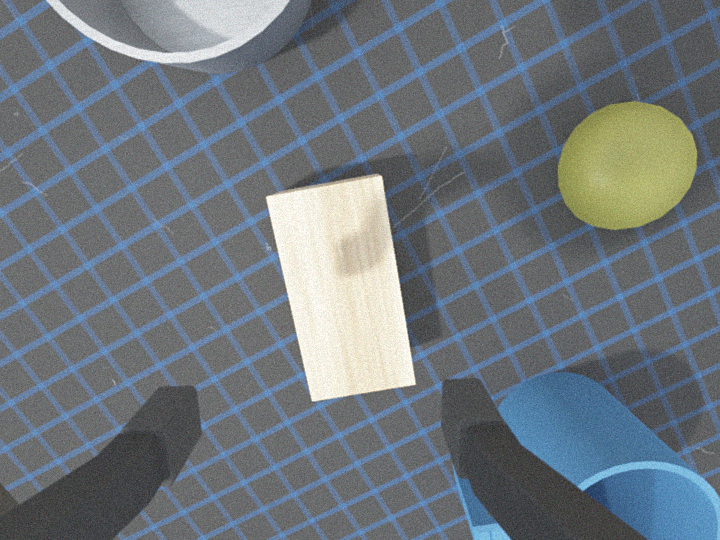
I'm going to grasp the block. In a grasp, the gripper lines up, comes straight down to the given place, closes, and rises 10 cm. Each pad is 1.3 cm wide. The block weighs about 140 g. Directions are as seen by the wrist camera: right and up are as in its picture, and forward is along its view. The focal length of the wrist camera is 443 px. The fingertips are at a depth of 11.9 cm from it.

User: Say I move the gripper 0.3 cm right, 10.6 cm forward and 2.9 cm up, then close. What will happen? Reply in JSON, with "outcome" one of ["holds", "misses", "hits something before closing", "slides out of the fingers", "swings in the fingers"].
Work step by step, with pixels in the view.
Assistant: Open fingertips: (280, 287) and (408, 284)
Their height above the table: 2.6 cm
Way in: clear.
The fingers overlap it by 1.6 cm from their tips.
Width at the pads: 5.4 cm
Once gripped, the pads press on it about 10° from head-on.
Weight: about 140 g
Center of mass: (345, 283), 0.1 cm horizontally from the middle of where it's gripped
The pads can hold that.
Answer: {"outcome": "holds"}

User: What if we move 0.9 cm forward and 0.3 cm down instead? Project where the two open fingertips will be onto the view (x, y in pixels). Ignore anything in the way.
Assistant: (211, 411) and (435, 405)

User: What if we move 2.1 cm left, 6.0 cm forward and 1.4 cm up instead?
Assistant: (202, 328) and (363, 324)
